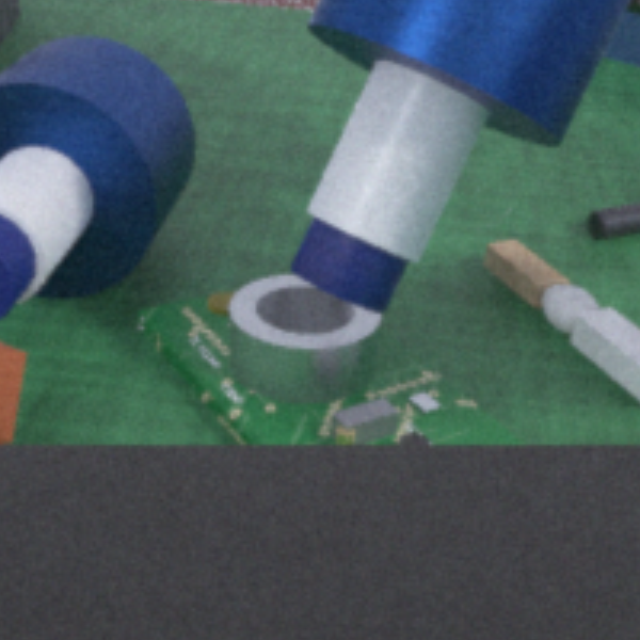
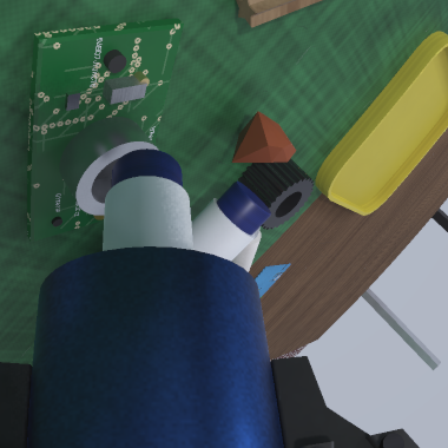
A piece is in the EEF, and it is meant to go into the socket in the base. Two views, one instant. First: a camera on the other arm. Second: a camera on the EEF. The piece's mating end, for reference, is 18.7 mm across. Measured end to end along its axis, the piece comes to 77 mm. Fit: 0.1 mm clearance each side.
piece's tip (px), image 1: (336, 292)
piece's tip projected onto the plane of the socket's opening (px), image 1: (333, 338)
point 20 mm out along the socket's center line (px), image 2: (155, 228)
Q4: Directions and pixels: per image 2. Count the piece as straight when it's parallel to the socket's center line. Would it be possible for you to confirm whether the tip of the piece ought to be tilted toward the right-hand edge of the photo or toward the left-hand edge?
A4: It ought to be tilted toward the left-hand edge.
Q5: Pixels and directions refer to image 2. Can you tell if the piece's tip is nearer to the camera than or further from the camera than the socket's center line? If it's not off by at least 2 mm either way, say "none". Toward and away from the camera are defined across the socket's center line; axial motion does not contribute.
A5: nearer
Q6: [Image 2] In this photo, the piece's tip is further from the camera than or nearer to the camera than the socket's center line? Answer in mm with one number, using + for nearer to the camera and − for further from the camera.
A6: 9.1
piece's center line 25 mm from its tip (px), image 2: (148, 250)
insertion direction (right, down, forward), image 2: [-0.57, -0.59, 0.58]
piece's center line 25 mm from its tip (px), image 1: (397, 163)
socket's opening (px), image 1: (305, 309)
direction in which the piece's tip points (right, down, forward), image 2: [-0.08, -0.68, 0.73]
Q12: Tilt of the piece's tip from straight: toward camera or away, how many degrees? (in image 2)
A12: Away, 12.4°
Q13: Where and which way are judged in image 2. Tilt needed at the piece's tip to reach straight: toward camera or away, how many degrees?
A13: Toward, 12.4°
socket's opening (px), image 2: (120, 180)
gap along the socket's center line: 9.6 mm
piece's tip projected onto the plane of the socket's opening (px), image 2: (129, 149)
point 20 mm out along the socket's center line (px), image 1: (311, 212)
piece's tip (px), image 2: (146, 171)
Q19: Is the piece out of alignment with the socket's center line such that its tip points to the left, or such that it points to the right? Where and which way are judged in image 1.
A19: left
